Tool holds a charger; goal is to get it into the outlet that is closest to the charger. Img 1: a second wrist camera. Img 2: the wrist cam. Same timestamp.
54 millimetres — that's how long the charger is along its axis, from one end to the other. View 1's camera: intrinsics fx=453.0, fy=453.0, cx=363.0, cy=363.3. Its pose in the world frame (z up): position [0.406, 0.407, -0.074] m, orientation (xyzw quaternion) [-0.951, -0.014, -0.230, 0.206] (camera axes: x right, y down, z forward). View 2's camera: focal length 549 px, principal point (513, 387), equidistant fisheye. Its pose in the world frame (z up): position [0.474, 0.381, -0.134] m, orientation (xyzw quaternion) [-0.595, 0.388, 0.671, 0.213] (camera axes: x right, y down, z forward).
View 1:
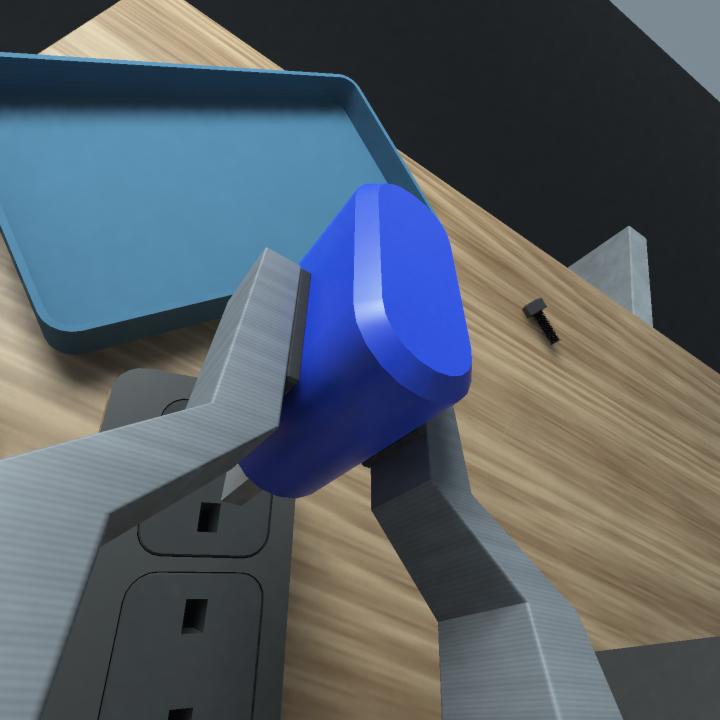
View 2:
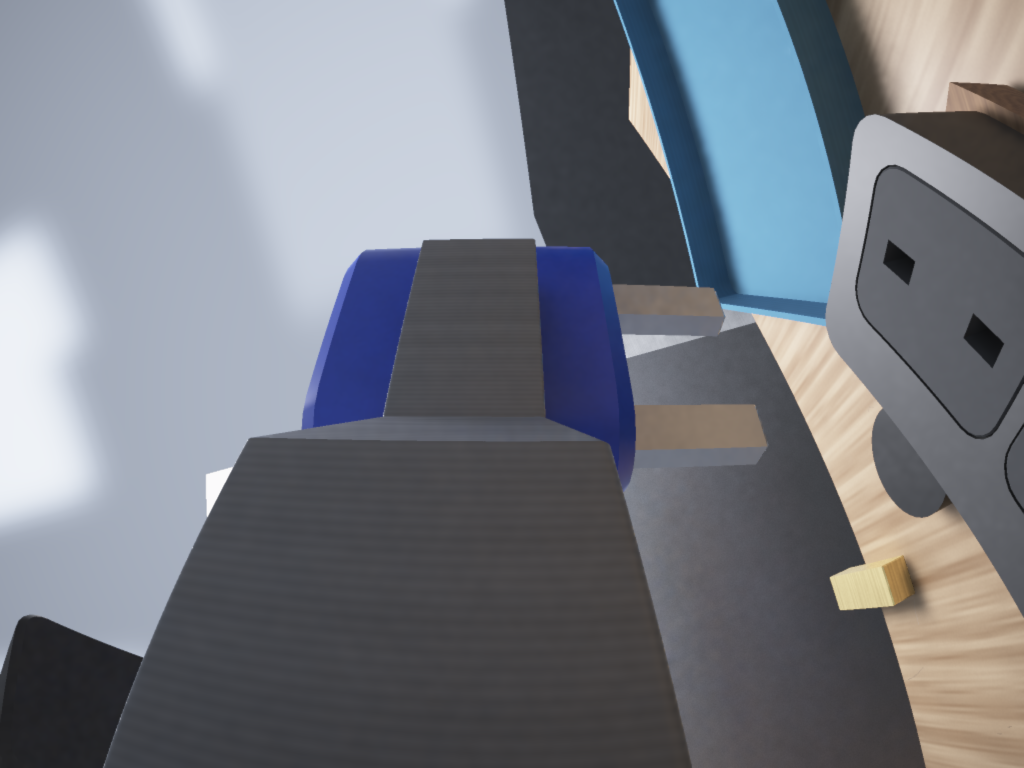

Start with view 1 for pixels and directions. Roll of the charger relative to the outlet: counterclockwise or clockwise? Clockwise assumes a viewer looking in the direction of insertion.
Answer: clockwise
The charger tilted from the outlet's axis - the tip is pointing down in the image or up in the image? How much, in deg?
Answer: 11 degrees down
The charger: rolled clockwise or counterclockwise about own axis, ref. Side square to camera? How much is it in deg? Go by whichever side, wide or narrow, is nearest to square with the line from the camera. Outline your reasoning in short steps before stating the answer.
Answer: Across its tip, its midline runs from (233, 433) to (252, 439)
Square to the camera, that would run from (236, 429) to (250, 443)
So it's rolled about 31° counterclockwise
=> 31 degrees counterclockwise
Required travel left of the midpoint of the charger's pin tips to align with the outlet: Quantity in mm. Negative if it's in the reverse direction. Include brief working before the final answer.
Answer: Tip at (243, 436), outlet at (215, 475)
Gap along the axis ≈ 40.3 mm
Pushed straight in, it lands at (209, 474)
Its miss has a component of 5.8 px left
Scale that way ≈ 3.76 px/mm
Offset = 5.8 / 3.76 = 1.5 mm
=> -1.5
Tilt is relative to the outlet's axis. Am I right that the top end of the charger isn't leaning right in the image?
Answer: No
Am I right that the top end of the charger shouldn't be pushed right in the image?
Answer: Yes
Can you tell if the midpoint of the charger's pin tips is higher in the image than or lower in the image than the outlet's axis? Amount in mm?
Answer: 0.2 mm higher
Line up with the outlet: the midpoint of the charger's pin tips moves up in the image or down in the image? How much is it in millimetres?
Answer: 0.2 mm down
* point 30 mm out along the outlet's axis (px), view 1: (239, 450)
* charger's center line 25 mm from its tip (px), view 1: (306, 375)
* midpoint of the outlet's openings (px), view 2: (939, 298)
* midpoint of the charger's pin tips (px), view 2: (737, 367)
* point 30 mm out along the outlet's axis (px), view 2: (801, 341)
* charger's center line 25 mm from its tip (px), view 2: (556, 366)
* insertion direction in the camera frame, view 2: [0.96, -0.27, 0.01]
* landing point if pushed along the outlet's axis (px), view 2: (936, 305)
